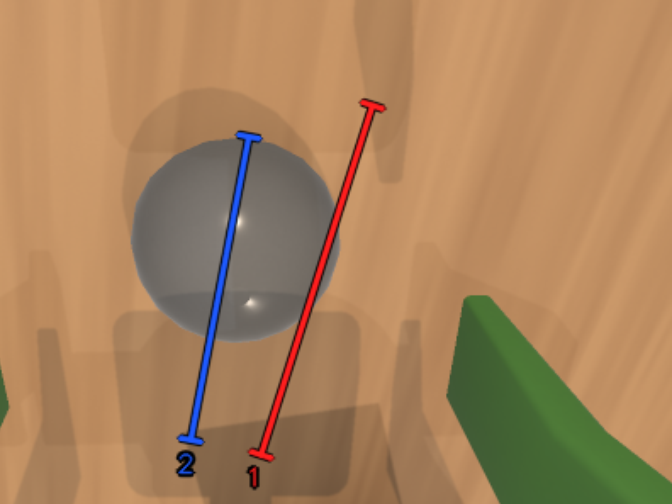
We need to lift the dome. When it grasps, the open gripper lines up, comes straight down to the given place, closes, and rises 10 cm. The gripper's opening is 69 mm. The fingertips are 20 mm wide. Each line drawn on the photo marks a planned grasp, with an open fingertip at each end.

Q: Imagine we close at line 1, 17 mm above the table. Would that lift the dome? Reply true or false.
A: false
